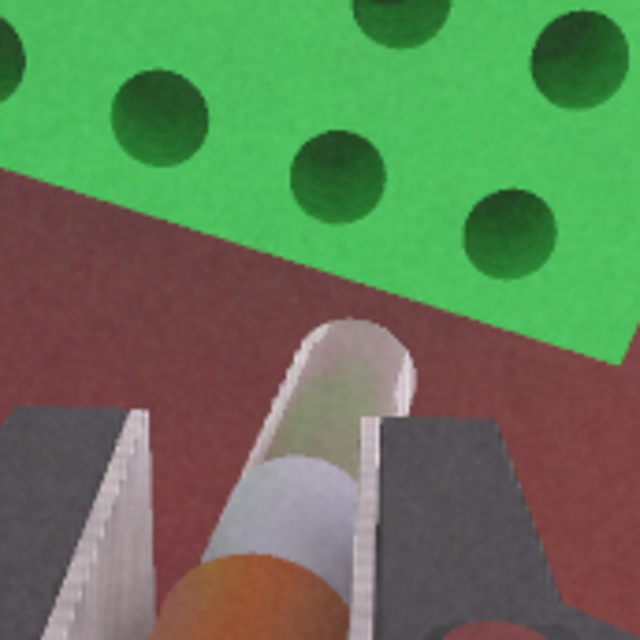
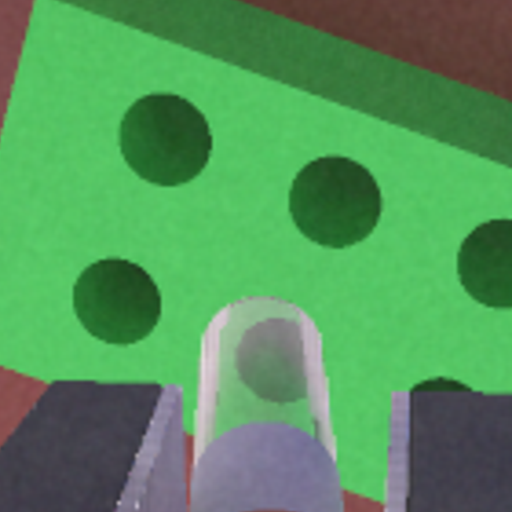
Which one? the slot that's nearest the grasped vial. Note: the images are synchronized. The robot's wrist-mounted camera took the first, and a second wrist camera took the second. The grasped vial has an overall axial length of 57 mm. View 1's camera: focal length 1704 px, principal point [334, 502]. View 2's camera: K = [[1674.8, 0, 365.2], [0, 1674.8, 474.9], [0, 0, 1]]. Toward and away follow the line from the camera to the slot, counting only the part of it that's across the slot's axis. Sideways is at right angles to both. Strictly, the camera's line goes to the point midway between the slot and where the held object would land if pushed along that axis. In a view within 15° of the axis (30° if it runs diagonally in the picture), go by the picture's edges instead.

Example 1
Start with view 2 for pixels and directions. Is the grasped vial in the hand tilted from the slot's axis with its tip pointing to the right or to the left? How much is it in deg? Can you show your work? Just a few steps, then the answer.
Tip at [261, 350]
30 mm back along its center line: [266, 502]
If it were straight, that would be at [192, 495]
The difference has a component of 69.4 px to the right
At about 14.94 px/mm, that's 69.4 / 14.94 = 4.6 mm
Its tail end leans asin(4.6 / 30) = 9° that way, so its tip points to the left
Answer: Left, 9 degrees
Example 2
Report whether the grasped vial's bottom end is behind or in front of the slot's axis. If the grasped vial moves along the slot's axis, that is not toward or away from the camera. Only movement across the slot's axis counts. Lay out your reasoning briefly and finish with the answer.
View 2: tip at [261, 350], slot at [335, 202]
View 1: tip at [354, 373], slot at [338, 178]
Let g be the gap along the axis, d the offset away from view 2's camera, and s the offset to the right in view 2
s ≈ -0.3 mm
In view 2 it looks 13.6 mm out along the axis: 0.27 g + 0.96 d = 13.6
In view 1 it looks 15.8 mm out along the axis: 0.27 g - 0.83 d - 0.49 s = 15.8
Solving: g = 54.4 mm, d = -1.1 mm
Answer: In front
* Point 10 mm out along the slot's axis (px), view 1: [340, 204]
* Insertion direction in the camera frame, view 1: [-0.03, -0.45, 0.89]
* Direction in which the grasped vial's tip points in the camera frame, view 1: [0.14, -0.43, 0.89]
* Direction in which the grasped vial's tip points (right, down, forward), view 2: [-0.07, -0.41, 0.91]
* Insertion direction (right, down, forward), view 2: [0.10, -0.39, 0.91]
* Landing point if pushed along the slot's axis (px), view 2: [336, 194]
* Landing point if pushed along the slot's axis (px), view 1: [336, 186]
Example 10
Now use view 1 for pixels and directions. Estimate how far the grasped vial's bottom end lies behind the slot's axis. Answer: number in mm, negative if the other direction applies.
0.9
